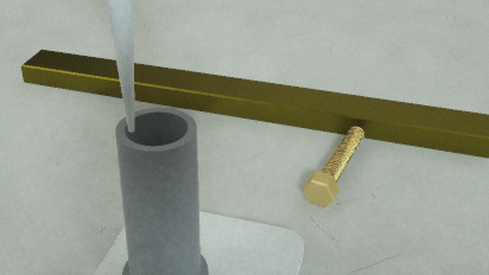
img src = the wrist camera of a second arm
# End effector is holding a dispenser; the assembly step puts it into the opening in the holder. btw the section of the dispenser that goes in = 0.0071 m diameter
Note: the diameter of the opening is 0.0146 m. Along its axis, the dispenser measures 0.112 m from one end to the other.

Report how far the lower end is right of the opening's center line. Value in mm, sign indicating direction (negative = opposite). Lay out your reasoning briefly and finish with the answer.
Lower end at (131, 130), opening at (156, 128)
Gap along the axis ≈ 3.0 mm
Pushed straight in, it lands at (132, 141)
Its miss has a component of 24.5 px left
Scale that way ≈ 4.45 px/mm
Offset = 24.5 / 4.45 = 5.5 mm
So: -5.5
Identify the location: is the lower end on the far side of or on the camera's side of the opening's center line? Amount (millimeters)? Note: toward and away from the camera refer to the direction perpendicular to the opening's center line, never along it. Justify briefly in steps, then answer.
Lower end at (131, 130), opening at (156, 128)
Gap along the axis ≈ 3.0 mm
Pushed straight in, it lands at (132, 141)
Its miss has a component of 11.5 px towards the camera
Scale that way ≈ 2.4 px/mm
Offset = 11.5 / 2.4 = 4.8 mm
So: Camera's side, 4.8 mm
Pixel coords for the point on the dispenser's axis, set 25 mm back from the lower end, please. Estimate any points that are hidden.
(122, 25)
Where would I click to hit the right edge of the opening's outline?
(187, 125)
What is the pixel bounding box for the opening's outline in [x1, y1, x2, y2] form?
[124, 112, 187, 146]
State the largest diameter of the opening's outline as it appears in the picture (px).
64 px
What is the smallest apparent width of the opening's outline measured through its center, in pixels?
34 px
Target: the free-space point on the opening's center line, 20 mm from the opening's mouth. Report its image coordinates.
(151, 49)
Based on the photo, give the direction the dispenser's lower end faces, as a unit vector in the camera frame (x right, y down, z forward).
[0.03, 0.86, 0.52]
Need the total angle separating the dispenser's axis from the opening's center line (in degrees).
0°
